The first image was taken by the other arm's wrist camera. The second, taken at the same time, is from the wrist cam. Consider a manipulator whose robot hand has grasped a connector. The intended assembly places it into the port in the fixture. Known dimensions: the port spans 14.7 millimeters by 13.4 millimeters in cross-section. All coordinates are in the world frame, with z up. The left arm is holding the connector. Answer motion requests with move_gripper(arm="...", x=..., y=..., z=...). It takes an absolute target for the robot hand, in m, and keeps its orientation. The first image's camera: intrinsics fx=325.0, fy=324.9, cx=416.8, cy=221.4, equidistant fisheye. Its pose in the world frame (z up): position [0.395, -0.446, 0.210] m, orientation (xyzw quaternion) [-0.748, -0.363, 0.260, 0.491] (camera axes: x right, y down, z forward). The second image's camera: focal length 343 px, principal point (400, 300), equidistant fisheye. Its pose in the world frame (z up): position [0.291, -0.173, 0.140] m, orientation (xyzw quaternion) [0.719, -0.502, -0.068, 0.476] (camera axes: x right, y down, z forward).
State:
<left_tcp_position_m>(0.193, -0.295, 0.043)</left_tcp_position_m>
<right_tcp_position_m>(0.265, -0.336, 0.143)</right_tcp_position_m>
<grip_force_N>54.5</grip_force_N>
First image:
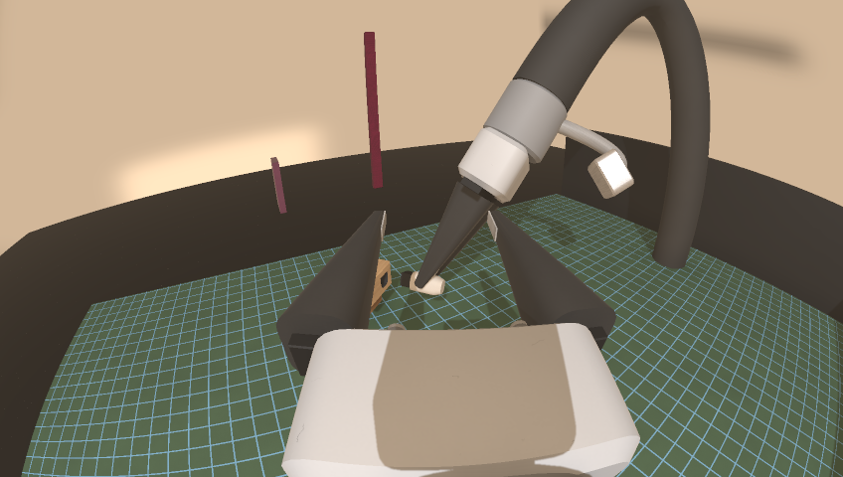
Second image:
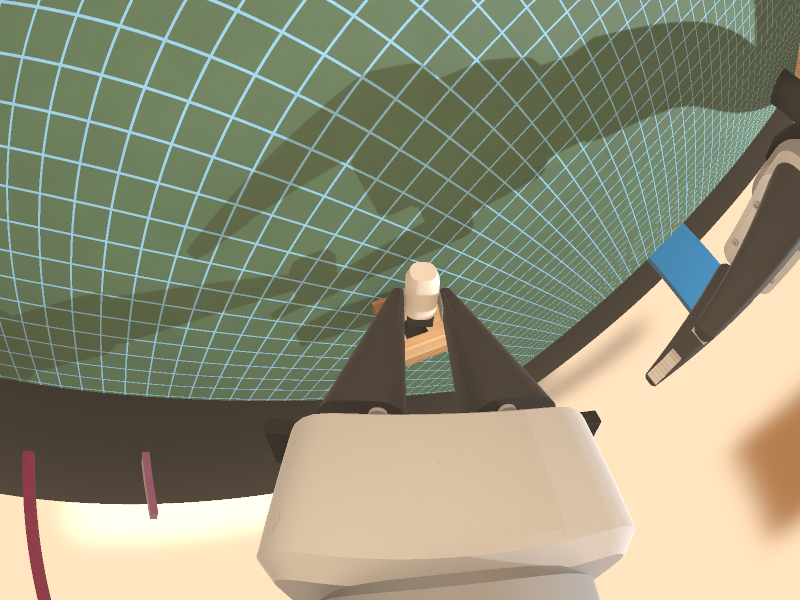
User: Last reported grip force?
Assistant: 54.5 N

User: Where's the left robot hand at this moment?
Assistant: (0.193, -0.295, 0.043)

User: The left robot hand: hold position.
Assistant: move_gripper(arm="left", x=0.193, y=-0.295, z=0.043)
